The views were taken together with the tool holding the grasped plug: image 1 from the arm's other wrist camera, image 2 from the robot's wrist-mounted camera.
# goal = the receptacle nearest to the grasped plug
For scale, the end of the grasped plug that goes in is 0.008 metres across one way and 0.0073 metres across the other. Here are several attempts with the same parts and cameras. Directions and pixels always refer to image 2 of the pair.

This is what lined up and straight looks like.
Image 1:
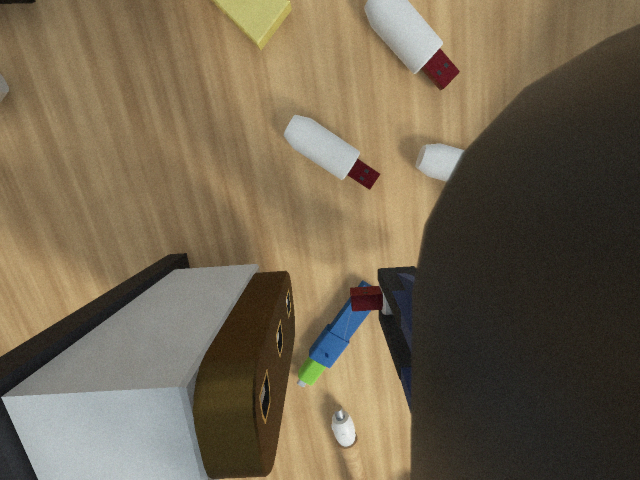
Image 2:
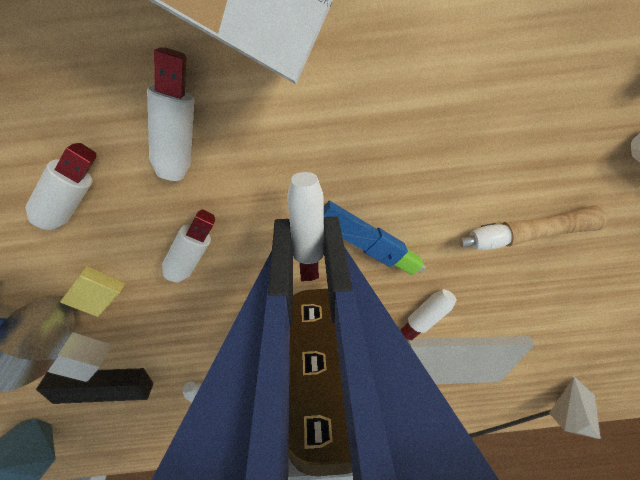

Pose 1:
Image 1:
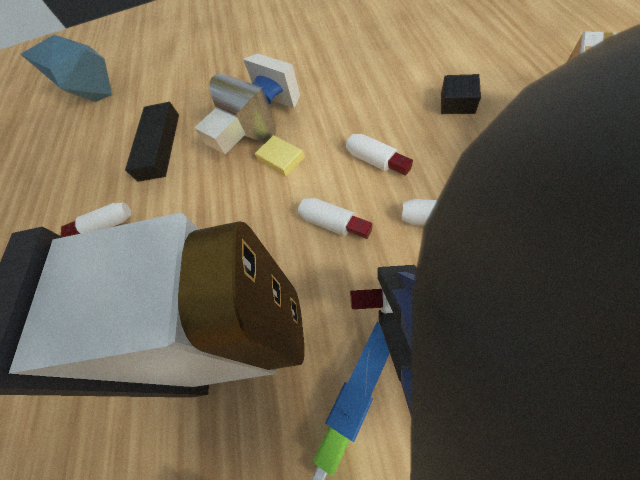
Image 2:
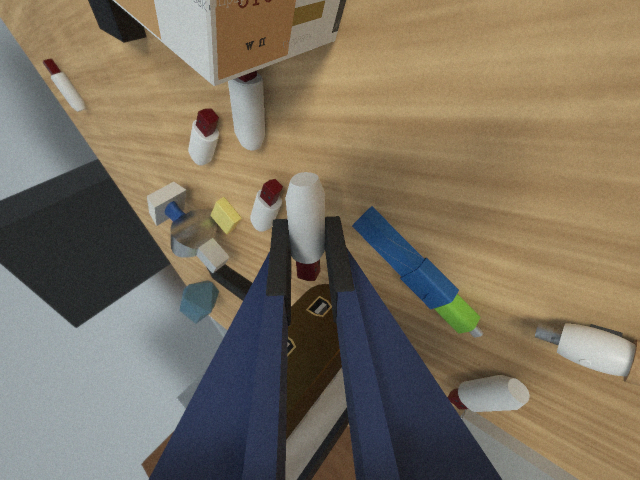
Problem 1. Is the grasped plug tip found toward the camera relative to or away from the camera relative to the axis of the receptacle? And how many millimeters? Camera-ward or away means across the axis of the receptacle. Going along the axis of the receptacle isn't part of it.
toward, 0.8 mm
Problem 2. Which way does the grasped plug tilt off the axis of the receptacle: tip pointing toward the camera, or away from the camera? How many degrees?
0°
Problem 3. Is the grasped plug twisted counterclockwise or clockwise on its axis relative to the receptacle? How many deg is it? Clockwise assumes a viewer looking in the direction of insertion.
counterclockwise, 18°

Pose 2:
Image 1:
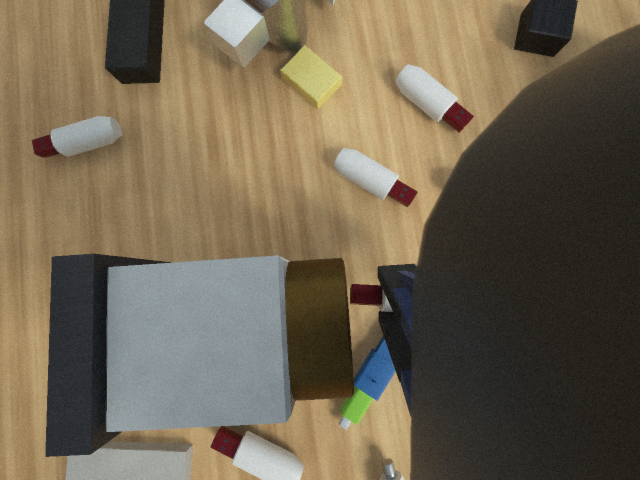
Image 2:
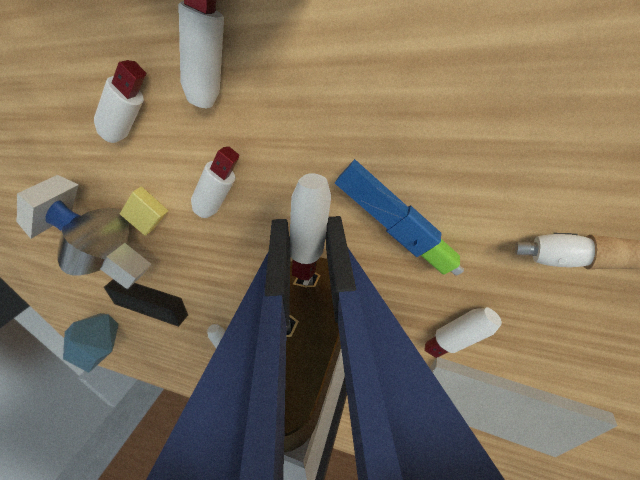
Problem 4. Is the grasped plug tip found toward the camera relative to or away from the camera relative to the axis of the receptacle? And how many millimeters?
toward, 0.8 mm
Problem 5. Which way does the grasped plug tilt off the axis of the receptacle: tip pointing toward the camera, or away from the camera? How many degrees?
away, 2°
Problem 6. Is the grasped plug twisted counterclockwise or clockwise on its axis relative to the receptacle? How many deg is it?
clockwise, 9°

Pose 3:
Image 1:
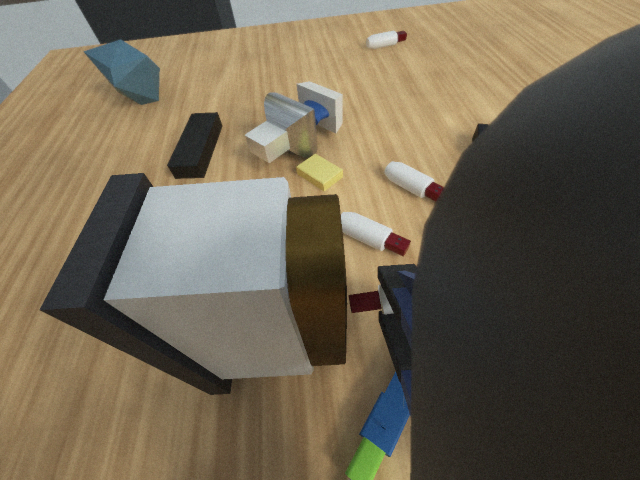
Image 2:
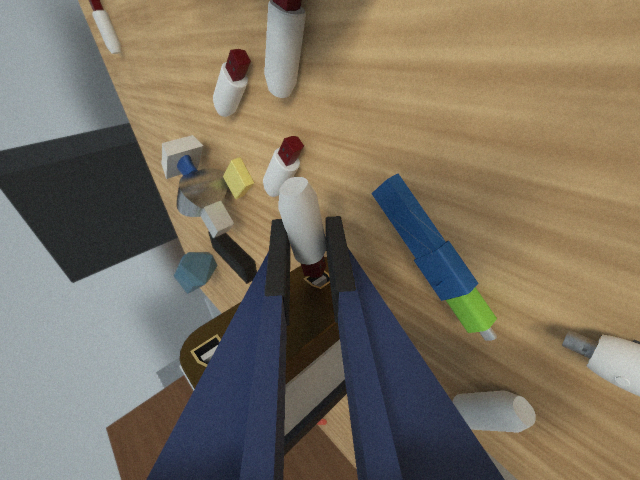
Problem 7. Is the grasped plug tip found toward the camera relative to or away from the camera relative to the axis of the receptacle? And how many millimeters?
away, 1.3 mm
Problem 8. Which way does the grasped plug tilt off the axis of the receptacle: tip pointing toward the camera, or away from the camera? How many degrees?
away, 7°
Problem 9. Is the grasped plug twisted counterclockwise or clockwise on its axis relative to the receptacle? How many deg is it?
counterclockwise, 26°

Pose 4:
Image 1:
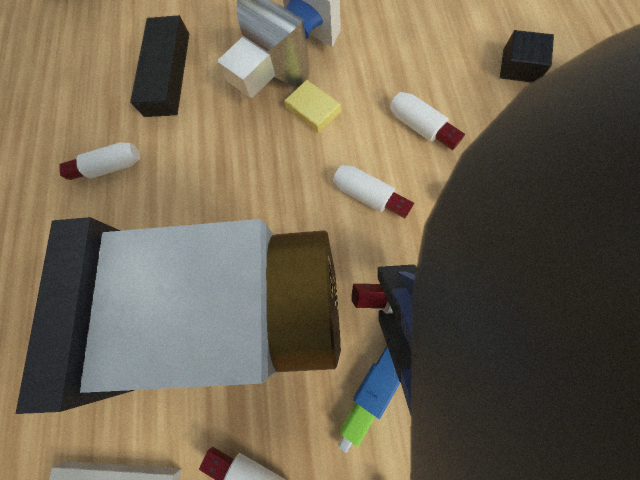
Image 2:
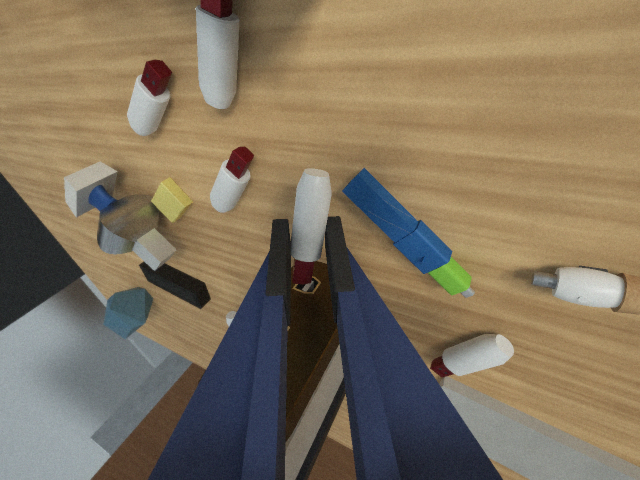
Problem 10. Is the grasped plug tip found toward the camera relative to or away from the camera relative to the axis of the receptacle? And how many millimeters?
toward, 3.0 mm
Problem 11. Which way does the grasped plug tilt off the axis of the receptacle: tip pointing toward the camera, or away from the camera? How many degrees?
toward, 12°
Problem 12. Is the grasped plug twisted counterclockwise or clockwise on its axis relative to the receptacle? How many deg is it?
counterclockwise, 32°
